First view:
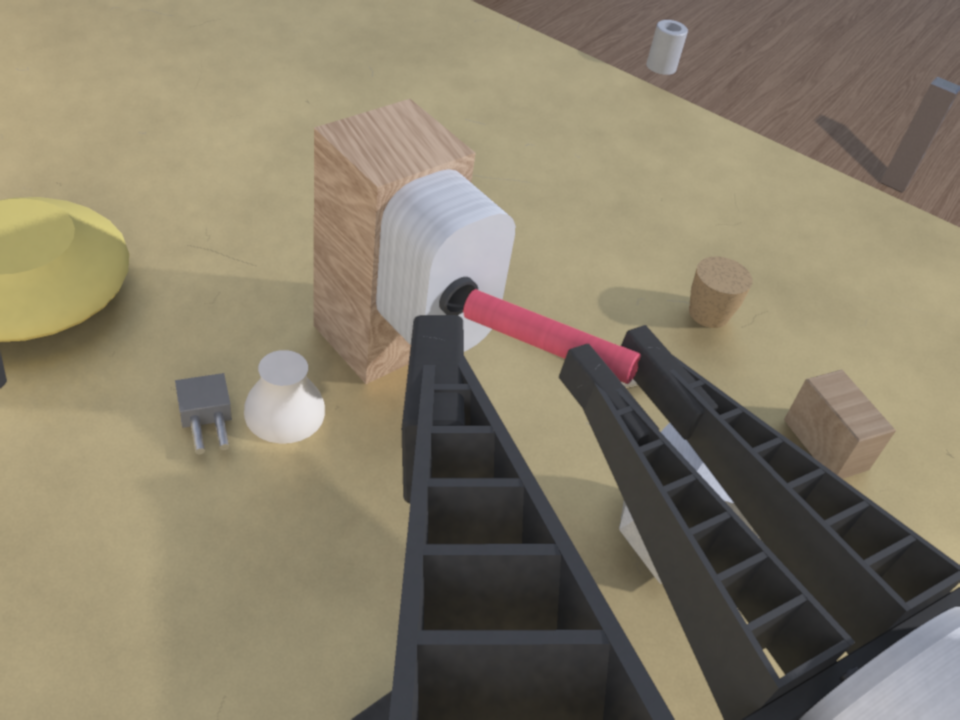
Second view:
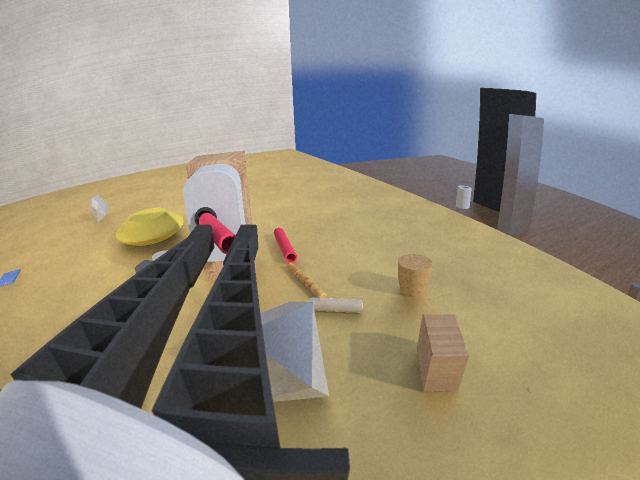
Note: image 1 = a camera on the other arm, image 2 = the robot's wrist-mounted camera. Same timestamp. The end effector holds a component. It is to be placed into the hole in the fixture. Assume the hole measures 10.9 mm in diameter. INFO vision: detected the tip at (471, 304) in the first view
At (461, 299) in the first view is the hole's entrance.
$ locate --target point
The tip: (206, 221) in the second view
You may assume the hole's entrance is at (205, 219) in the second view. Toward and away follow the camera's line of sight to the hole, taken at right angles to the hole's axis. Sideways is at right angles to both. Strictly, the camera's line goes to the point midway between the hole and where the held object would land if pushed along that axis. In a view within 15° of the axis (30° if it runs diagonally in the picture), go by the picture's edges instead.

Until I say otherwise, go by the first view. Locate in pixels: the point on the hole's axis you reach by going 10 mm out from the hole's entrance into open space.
(480, 317)
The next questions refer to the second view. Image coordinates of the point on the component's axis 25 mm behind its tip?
(215, 229)
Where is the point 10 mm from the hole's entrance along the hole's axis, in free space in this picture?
(202, 224)
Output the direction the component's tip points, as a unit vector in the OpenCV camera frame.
[-0.49, -0.24, 0.84]
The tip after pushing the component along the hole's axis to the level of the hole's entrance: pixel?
(207, 219)
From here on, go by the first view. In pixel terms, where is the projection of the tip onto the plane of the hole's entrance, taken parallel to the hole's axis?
(465, 297)
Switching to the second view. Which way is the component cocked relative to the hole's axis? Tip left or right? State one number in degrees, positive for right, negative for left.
-14
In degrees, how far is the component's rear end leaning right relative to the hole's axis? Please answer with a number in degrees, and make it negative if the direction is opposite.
14
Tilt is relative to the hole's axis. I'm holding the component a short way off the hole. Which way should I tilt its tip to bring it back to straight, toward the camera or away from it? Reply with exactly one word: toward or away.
toward
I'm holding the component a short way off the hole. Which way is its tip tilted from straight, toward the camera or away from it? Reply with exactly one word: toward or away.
away
